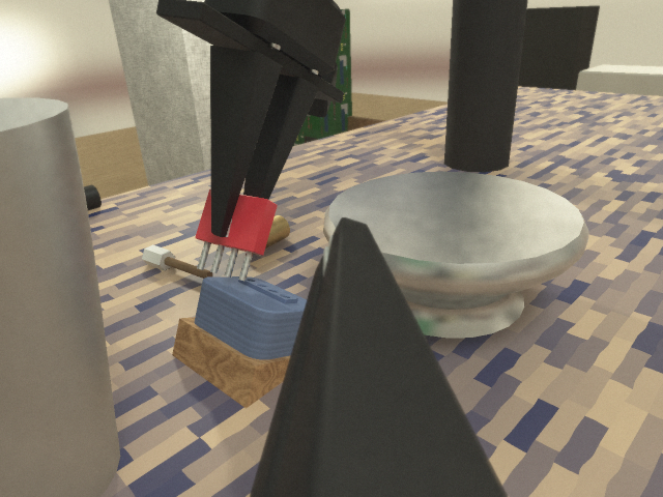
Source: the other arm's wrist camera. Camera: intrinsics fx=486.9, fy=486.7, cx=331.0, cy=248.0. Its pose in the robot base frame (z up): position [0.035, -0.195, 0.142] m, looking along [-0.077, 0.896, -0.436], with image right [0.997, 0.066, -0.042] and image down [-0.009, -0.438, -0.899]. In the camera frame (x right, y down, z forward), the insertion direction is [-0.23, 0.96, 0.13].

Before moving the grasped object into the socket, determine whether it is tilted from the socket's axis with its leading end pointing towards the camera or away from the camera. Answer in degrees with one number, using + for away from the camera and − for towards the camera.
-14
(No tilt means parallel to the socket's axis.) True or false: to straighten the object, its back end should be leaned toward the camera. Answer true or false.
true
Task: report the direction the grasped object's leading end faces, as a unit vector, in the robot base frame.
[-0.25, -0.54, -0.80]
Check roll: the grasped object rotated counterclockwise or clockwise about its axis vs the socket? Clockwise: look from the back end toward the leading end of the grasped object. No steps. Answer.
Counterclockwise
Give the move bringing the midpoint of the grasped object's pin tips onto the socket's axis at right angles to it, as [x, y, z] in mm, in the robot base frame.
[21.5, 1.2, -6.2]
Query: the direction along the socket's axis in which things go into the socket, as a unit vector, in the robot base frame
[-0.25, -0.32, -0.92]
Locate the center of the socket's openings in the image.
(267, 287)
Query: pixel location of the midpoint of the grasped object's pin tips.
(220, 274)
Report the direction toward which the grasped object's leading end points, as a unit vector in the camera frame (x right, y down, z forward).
[-0.26, 0.96, -0.11]
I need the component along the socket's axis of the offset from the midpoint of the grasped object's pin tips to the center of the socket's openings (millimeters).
1.4 mm
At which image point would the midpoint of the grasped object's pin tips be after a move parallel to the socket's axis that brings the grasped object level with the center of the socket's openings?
(219, 277)
